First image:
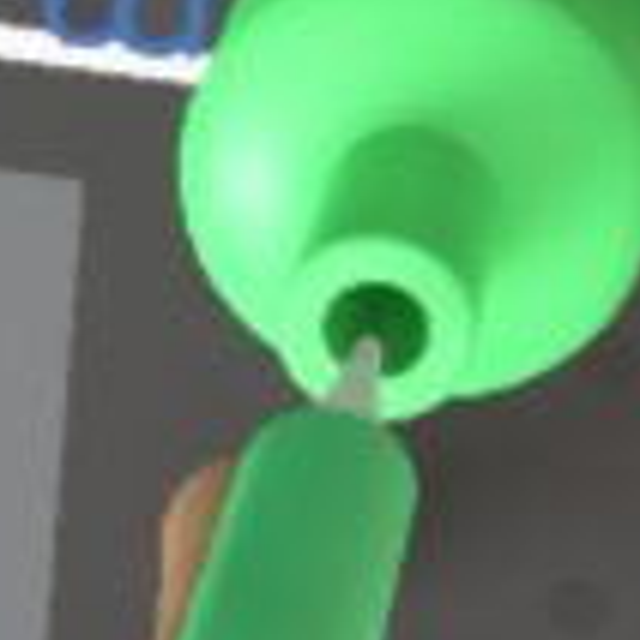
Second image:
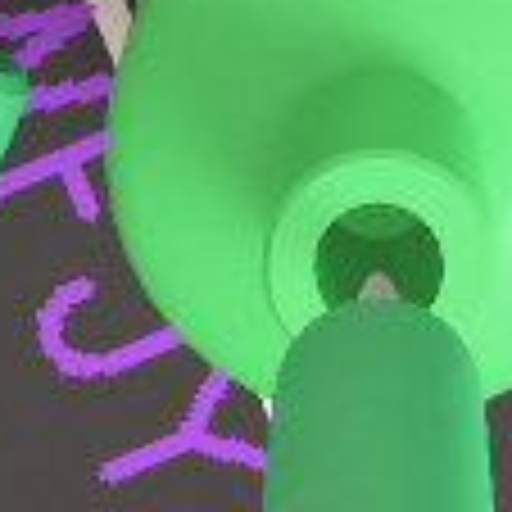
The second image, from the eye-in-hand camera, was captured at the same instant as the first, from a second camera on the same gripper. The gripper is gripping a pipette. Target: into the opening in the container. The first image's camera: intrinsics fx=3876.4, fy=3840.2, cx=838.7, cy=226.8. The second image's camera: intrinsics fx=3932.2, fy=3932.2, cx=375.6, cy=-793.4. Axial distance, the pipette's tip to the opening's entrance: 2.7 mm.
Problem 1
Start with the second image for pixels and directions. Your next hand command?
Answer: It's lined up and straight, so slide it straight in.
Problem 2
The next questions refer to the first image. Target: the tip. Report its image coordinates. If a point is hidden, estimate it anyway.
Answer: (368, 347)
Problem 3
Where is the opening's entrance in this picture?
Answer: (376, 330)
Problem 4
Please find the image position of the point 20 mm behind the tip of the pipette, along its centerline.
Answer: (325, 492)
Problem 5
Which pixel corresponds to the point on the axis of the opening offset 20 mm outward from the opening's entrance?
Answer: (334, 473)
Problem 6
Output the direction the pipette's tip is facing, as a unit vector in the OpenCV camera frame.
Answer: [0.00, -0.37, 0.93]
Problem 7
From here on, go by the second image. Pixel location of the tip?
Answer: (378, 285)
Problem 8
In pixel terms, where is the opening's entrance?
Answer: (378, 267)
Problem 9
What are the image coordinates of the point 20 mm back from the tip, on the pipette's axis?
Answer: (378, 408)
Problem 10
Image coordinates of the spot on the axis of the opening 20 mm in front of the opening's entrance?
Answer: (378, 387)
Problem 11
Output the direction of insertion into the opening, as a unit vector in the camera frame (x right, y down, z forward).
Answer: [0.00, 0.00, 1.00]
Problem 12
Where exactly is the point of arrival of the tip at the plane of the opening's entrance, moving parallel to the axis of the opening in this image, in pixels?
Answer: (378, 270)
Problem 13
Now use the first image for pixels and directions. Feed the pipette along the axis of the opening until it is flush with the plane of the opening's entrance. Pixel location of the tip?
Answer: (374, 329)
